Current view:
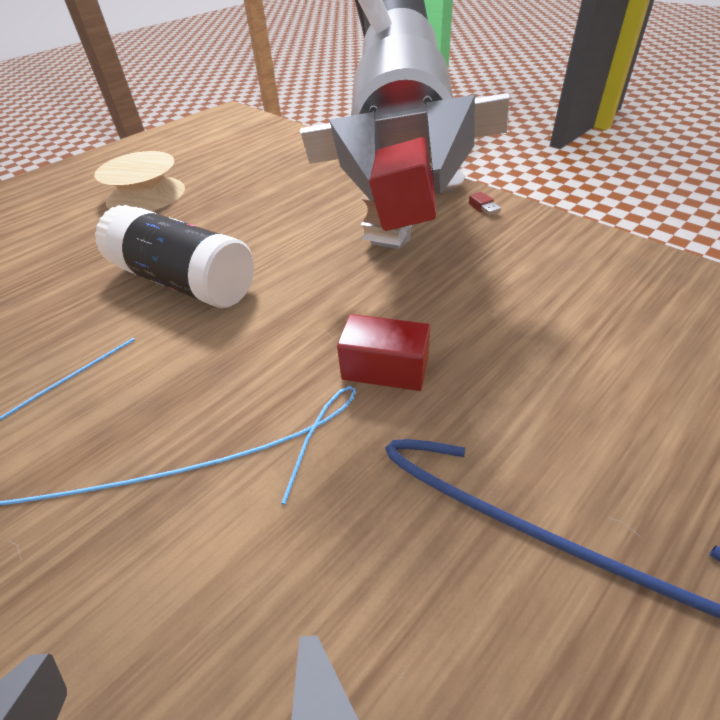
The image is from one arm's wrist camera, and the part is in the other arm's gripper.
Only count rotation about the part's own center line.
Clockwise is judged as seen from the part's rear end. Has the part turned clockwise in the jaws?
yes
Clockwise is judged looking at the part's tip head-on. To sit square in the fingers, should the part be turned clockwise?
yes
